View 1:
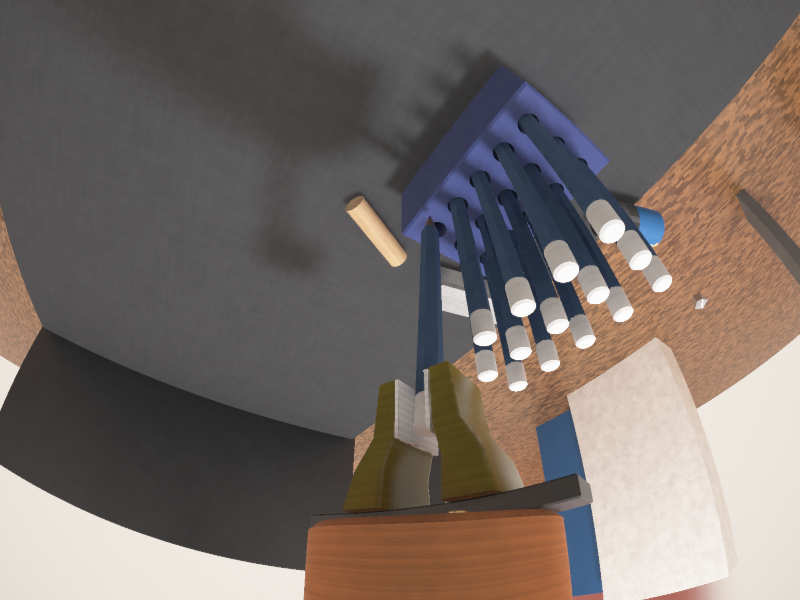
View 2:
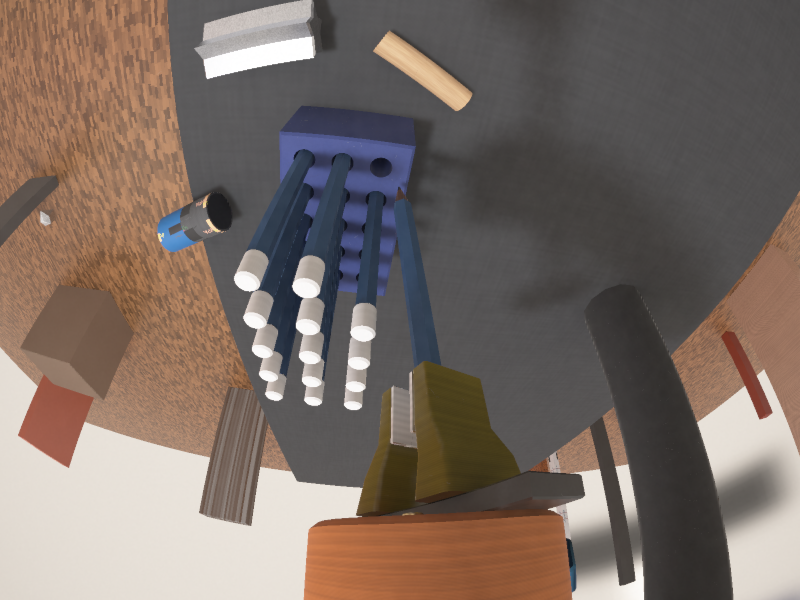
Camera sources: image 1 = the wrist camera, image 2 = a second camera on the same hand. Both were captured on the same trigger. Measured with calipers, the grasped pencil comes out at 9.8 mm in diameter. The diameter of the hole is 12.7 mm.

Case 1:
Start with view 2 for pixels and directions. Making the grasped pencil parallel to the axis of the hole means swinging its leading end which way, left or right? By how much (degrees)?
6 degrees right

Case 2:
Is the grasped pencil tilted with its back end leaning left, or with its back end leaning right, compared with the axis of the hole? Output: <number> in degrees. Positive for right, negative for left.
6

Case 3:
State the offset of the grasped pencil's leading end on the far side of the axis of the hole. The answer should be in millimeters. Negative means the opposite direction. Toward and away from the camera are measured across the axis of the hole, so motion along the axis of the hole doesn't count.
10

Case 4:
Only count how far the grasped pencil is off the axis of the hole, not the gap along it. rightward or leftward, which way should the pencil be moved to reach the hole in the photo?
leftward

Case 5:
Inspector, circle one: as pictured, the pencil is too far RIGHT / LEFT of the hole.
Right

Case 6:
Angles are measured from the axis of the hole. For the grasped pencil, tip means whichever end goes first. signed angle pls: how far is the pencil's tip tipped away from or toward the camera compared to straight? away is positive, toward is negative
-4°
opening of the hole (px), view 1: (436, 230)
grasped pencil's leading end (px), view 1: (429, 216)
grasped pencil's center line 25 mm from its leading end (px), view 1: (430, 238)
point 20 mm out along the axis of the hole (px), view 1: (439, 249)
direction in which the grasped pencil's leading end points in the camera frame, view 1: [0.06, -0.66, 0.75]
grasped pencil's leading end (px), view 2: (399, 187)
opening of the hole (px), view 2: (381, 167)
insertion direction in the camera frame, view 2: [0.00, -0.73, 0.68]
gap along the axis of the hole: 5 mm
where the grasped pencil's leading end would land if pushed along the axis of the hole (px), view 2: (399, 183)
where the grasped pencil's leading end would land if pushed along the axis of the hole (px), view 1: (429, 212)

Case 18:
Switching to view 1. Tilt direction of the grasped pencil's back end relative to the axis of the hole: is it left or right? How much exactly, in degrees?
3 degrees left

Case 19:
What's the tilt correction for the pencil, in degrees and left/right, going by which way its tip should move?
3° left
